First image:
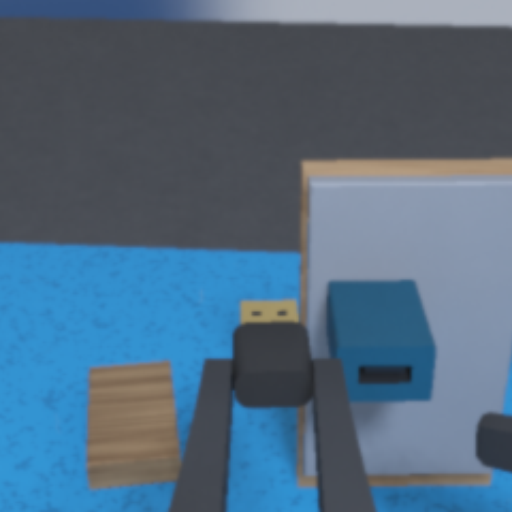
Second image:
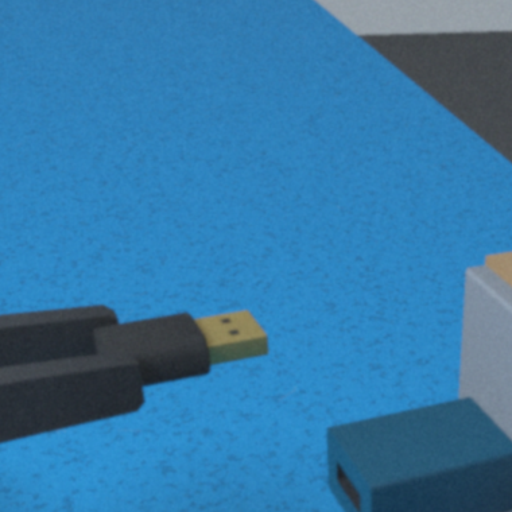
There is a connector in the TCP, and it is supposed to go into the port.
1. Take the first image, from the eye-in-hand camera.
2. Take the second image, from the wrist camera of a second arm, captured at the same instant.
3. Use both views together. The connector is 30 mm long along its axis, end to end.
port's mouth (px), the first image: (385, 374)
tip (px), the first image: (268, 309)
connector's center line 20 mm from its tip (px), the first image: (271, 360)
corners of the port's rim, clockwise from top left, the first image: (358, 365), (412, 365), (410, 383), (357, 383)
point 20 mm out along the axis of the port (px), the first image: (396, 426)
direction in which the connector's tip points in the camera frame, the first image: [-0.04, -0.52, 0.85]
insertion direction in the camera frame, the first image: [-0.02, -0.52, 0.85]
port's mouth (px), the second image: (348, 487)
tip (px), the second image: (258, 331)
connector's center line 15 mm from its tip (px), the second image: (184, 345)
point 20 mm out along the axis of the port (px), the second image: (250, 511)
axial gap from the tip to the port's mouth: 8 mm
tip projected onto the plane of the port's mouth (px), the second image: (296, 325)
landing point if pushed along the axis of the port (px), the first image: (267, 291)

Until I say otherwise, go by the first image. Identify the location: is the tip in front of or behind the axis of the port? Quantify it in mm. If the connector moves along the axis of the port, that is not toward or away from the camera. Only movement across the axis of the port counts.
26 mm in front

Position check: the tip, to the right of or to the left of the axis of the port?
left

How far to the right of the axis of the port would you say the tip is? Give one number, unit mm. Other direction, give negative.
-24

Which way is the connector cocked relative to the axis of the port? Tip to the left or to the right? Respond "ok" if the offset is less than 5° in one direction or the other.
ok

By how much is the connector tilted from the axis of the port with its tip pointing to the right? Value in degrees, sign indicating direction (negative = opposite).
-1

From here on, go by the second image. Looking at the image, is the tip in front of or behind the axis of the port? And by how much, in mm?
11 mm behind

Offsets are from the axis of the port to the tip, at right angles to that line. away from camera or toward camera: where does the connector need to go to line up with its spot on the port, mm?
toward camera, 11 mm
